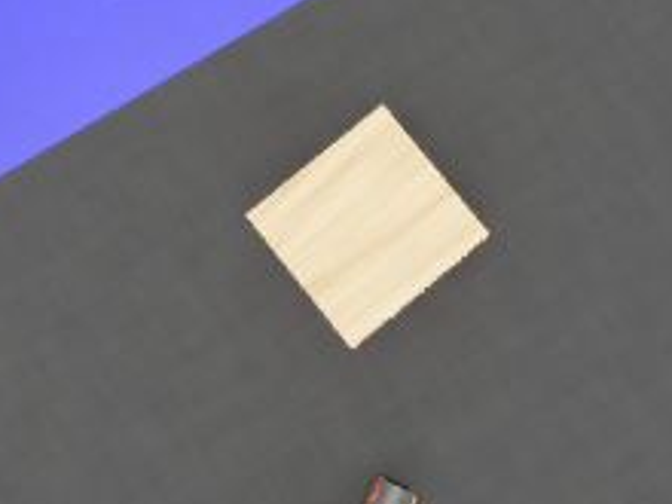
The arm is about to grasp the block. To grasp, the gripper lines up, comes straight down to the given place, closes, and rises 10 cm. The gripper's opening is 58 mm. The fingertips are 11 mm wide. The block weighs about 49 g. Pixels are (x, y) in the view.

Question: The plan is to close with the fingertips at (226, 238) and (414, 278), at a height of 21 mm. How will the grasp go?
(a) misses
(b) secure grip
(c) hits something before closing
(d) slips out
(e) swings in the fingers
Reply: c
